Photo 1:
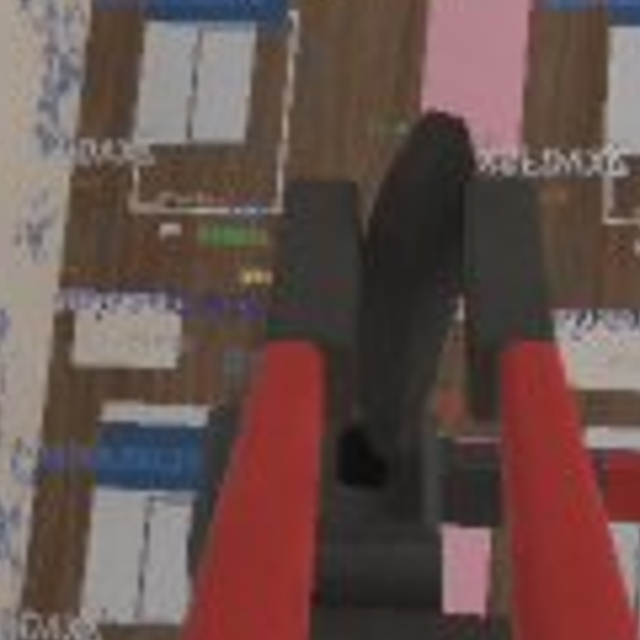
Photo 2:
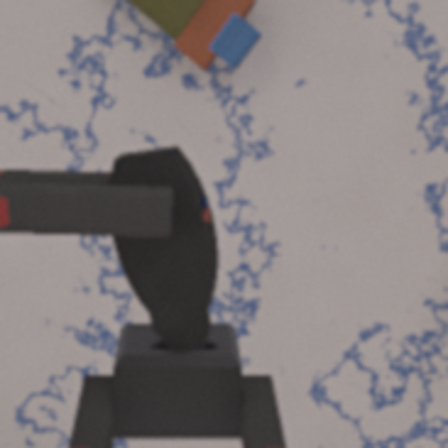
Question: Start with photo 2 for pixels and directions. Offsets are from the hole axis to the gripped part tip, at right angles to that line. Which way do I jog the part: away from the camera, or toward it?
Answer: away

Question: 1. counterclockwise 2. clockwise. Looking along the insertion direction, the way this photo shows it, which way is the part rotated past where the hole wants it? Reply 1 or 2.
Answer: 2

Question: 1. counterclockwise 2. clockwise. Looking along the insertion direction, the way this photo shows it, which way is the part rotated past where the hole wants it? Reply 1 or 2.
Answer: 2

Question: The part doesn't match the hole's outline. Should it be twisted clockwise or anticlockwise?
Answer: anticlockwise

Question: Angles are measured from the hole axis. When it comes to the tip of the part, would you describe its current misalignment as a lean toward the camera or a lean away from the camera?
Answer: Away

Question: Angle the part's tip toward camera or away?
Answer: toward

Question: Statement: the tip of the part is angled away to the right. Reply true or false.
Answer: true

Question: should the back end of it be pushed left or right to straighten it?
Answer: right

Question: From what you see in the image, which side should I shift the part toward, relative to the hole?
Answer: The left
